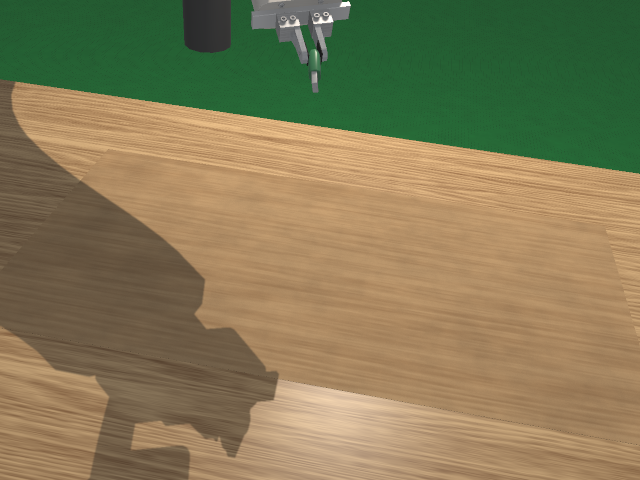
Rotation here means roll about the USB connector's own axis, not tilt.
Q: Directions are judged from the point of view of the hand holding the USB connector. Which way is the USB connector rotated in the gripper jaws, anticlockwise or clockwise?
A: Clockwise
